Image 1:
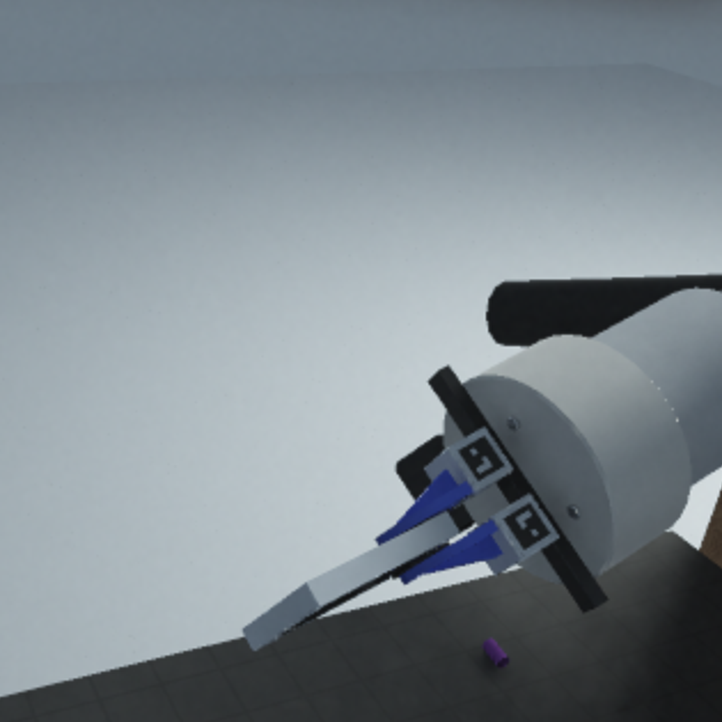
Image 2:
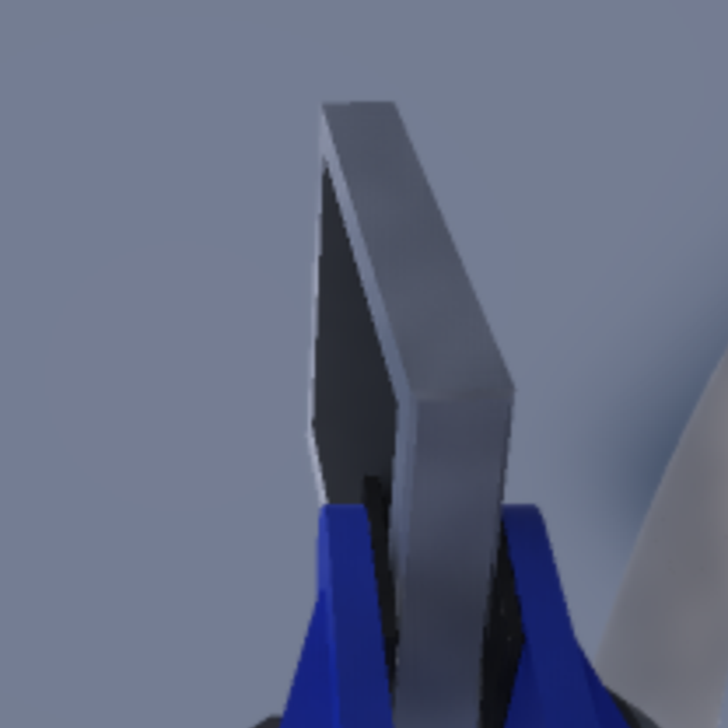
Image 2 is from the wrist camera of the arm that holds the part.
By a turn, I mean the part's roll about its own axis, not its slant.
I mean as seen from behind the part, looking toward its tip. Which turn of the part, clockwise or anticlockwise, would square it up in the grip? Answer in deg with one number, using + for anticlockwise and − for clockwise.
0
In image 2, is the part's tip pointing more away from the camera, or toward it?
Away
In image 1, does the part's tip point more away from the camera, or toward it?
Toward
